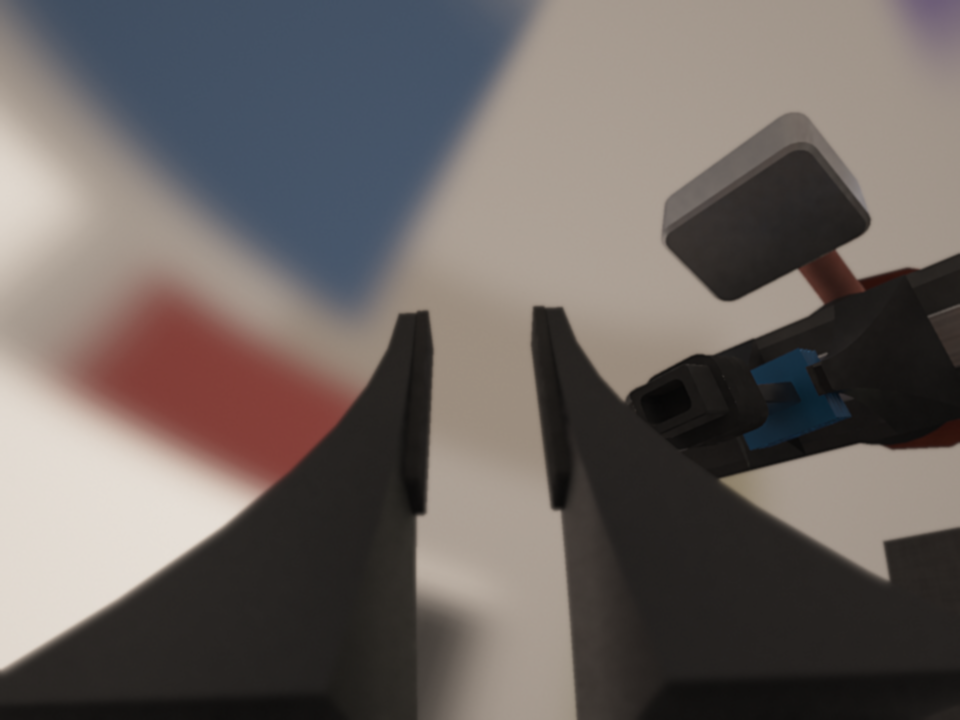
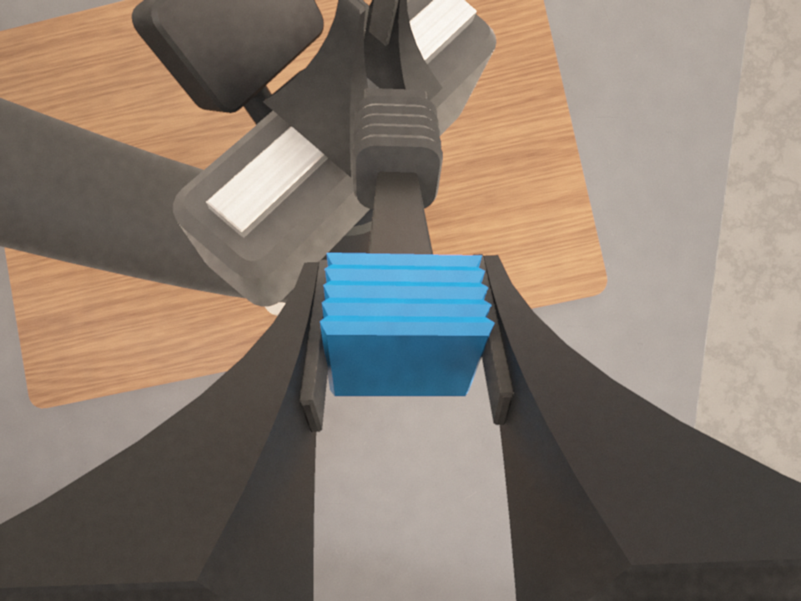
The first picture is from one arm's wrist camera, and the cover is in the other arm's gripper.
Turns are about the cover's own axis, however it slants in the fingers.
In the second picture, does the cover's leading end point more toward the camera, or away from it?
away
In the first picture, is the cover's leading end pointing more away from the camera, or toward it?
toward
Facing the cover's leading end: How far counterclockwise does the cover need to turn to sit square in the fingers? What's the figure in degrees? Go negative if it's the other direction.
-4.7
